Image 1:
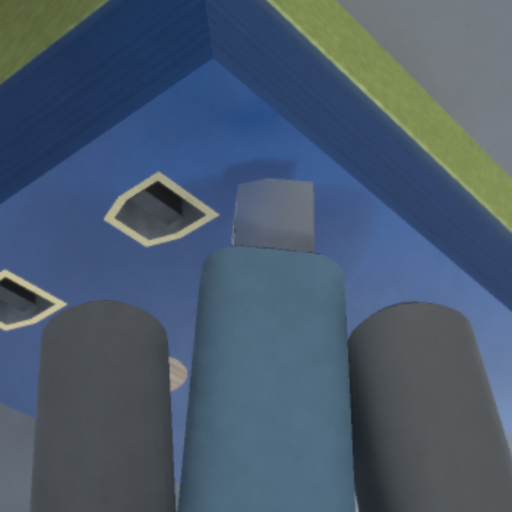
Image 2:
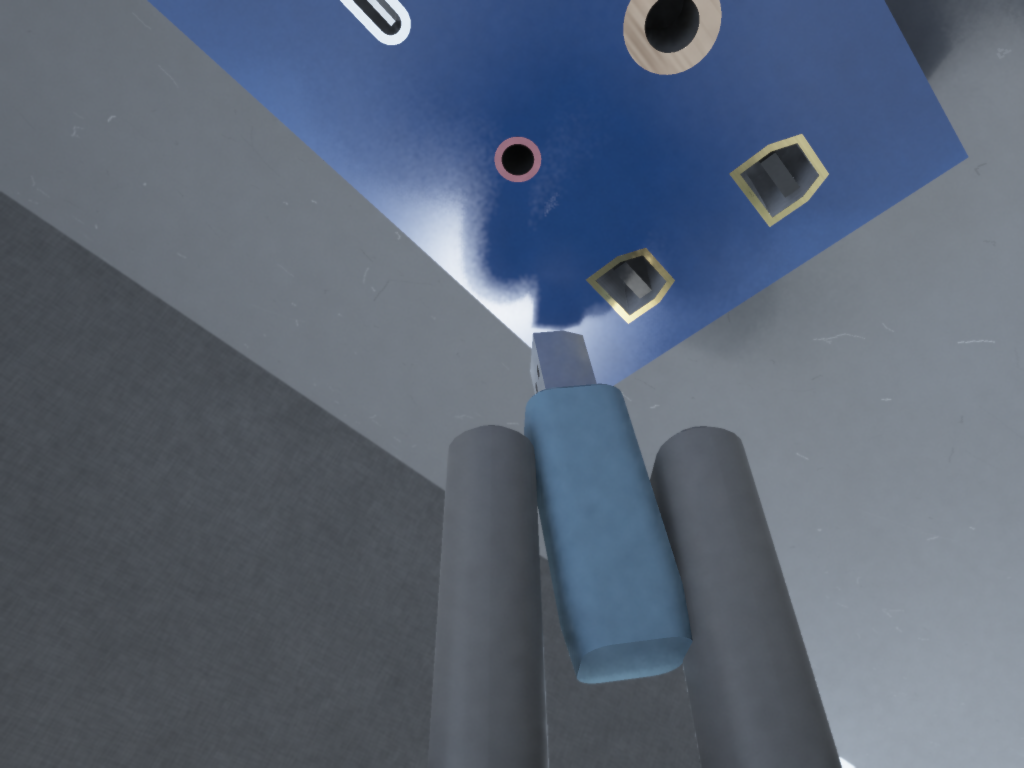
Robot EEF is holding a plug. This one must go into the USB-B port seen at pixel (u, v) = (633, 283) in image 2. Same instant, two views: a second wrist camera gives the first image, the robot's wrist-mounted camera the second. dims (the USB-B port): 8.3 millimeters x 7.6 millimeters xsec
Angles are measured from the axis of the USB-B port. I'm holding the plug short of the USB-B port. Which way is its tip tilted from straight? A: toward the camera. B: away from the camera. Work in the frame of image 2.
A

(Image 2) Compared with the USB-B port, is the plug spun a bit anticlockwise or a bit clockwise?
clockwise

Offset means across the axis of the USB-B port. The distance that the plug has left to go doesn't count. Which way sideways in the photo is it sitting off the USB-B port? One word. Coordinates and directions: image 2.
left

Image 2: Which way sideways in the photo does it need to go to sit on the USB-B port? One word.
right

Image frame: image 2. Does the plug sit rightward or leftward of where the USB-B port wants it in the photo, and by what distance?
Leftward, 12.3 mm

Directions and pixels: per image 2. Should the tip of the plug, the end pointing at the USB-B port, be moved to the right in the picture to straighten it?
Yes

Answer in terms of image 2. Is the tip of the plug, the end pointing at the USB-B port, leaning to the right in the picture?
No

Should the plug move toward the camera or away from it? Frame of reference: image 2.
toward

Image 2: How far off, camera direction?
5.6 mm too far from the camera.

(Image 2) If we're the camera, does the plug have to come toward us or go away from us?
toward us
